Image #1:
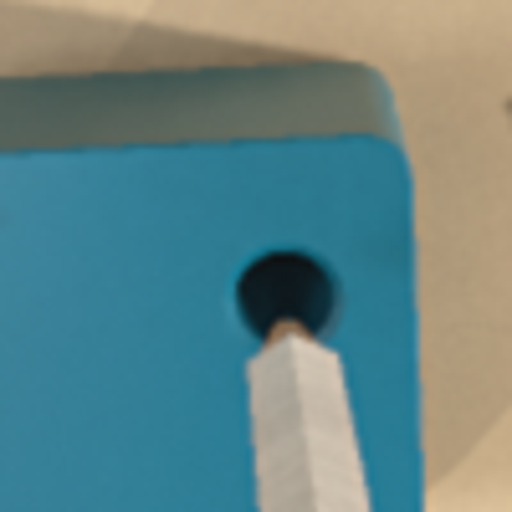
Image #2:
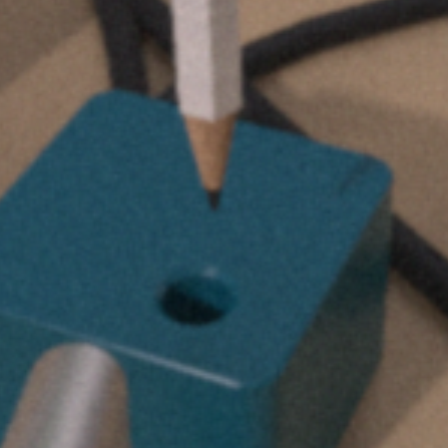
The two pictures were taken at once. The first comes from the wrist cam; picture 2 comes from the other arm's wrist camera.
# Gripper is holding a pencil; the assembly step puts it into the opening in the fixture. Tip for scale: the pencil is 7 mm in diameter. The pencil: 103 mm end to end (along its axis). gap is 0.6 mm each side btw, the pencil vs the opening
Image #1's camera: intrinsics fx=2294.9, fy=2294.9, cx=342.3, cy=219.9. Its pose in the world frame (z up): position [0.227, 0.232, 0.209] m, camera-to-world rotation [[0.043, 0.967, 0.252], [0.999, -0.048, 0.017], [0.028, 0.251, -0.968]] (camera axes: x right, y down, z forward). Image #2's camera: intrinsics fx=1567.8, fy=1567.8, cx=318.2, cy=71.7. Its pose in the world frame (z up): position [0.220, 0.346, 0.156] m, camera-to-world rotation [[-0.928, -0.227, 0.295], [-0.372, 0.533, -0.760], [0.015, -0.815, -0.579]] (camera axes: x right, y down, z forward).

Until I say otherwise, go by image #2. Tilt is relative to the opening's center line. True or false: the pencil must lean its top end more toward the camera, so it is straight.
False
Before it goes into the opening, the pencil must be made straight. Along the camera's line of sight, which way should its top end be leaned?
Away from the camera
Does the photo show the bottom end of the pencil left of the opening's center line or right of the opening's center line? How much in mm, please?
right, 2.3 mm
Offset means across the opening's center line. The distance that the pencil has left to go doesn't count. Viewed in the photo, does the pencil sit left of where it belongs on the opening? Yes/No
No
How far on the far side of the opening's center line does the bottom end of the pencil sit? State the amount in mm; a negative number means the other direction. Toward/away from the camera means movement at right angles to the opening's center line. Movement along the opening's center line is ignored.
-1.3
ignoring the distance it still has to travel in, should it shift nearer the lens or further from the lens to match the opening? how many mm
further from the lens, 1.3 mm
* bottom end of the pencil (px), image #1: (285, 320)
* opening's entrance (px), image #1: (284, 301)
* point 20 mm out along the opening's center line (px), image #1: (285, 380)
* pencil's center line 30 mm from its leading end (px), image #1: (305, 458)
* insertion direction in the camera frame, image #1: [-0.03, -0.25, 0.97]
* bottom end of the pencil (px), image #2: (214, 209)
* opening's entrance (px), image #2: (197, 295)
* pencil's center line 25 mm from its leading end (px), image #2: (206, 20)
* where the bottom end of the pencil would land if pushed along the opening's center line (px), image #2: (217, 302)
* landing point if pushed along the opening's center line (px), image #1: (284, 270)
